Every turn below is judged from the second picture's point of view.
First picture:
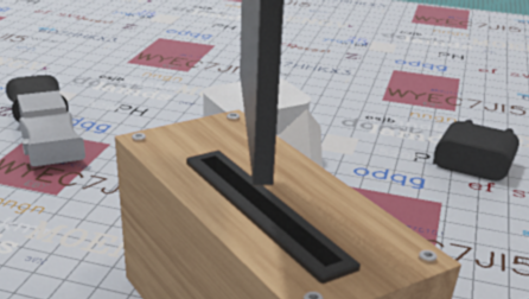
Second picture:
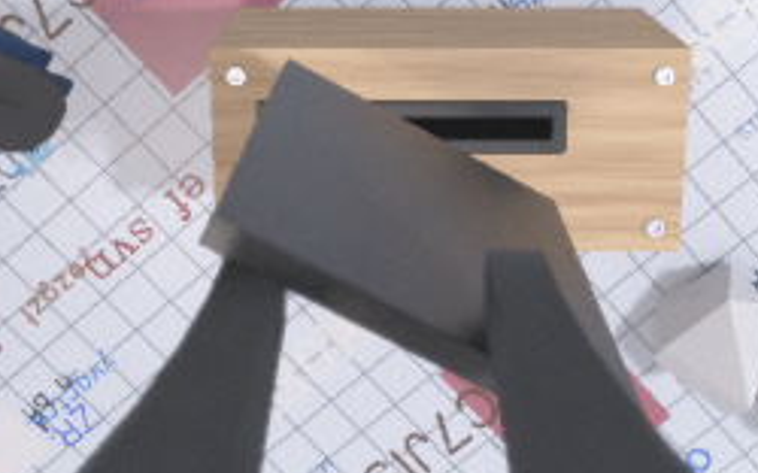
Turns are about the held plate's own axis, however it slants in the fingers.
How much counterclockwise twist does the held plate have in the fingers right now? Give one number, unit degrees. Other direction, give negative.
-29
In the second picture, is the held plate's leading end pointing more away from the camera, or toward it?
Away
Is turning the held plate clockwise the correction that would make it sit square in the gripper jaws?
No
